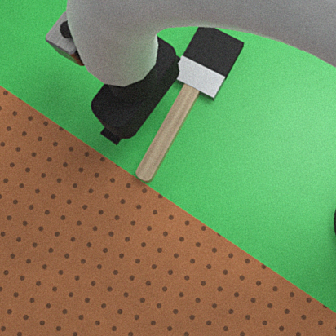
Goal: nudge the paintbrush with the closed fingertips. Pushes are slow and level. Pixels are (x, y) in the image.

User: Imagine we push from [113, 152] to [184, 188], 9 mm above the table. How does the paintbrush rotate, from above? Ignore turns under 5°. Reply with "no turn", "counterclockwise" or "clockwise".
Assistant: counterclockwise
